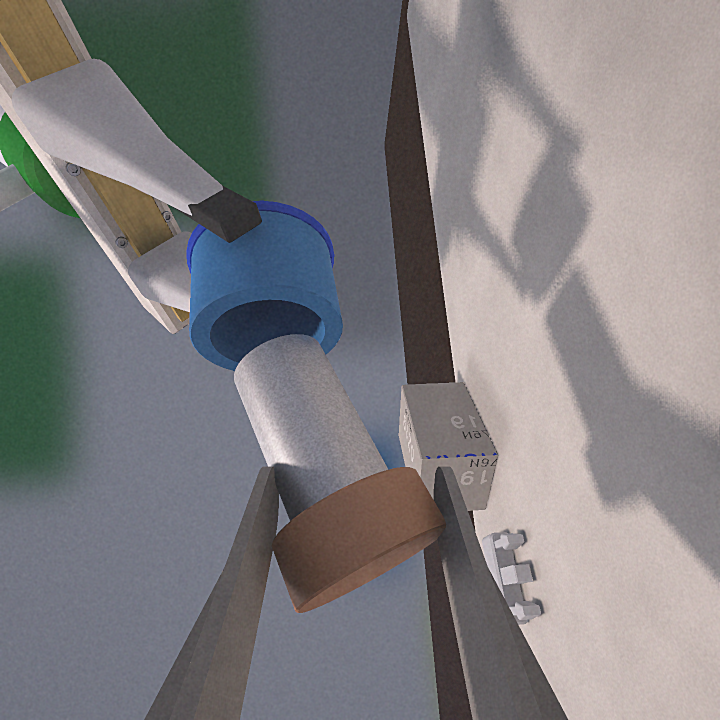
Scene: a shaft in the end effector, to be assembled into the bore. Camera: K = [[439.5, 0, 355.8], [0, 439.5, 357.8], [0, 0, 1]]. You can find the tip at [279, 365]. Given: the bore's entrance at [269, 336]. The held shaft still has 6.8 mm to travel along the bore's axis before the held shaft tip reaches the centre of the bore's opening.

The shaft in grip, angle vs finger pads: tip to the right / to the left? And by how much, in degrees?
Left, 26 deg
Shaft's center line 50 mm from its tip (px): [355, 527]
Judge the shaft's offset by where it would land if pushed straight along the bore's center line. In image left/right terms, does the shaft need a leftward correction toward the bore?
Yes
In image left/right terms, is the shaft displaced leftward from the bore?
No
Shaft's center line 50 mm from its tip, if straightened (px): [295, 548]
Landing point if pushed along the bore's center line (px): [277, 346]
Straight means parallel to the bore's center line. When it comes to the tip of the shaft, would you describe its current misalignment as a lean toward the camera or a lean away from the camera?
Away
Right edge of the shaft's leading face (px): [321, 351]
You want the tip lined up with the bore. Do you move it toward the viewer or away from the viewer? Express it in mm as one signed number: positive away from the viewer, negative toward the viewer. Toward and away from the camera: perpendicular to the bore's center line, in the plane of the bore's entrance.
-5.4
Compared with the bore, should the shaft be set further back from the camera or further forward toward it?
Further forward
